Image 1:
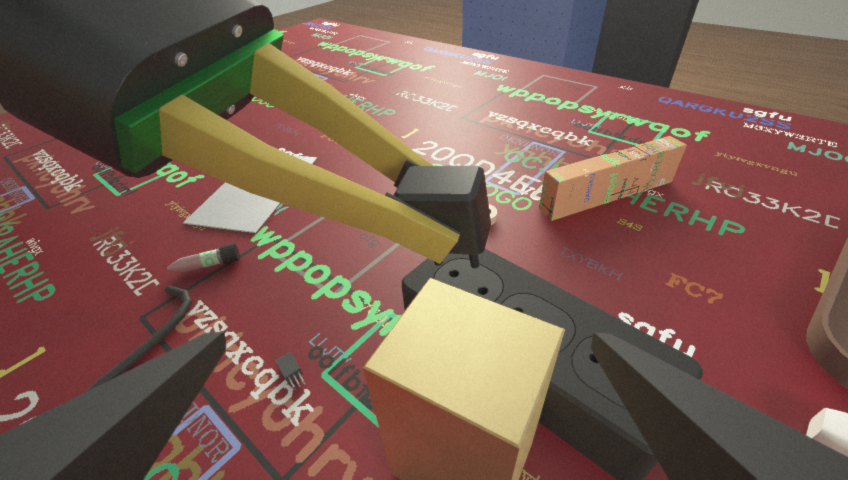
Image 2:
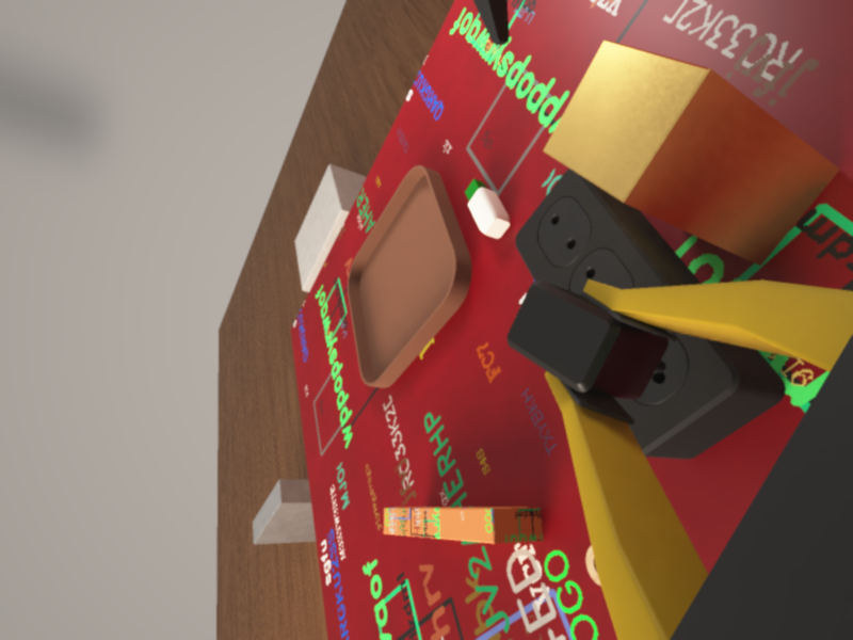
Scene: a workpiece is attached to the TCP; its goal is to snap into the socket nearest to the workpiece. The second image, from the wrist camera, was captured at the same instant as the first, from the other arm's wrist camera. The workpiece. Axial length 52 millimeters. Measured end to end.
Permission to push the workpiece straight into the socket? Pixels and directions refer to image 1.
No. Tilt the workpiece's back end 9.0 degrees right, pivoting on its tip. Twist it 25.6 degrees clockwise, as seen from its back end. Move the workpiece 6 mm right and 1 mm away from the camera. Then slide it straight in.
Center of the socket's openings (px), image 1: (468, 281)
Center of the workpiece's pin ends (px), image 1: (456, 264)
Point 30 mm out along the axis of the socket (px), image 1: (469, 238)
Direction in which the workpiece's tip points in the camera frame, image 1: [0.21, 0.72, 0.66]
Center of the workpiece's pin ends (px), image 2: (637, 354)
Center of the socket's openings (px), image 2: (645, 357)
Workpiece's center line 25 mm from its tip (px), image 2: (601, 344)
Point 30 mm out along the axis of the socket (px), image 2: (594, 346)
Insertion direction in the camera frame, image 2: [0.84, 0.18, 0.52]
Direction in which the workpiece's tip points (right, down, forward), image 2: [0.74, 0.17, 0.65]
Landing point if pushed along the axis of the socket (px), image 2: (659, 359)
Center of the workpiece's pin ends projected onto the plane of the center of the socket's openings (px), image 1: (456, 282)
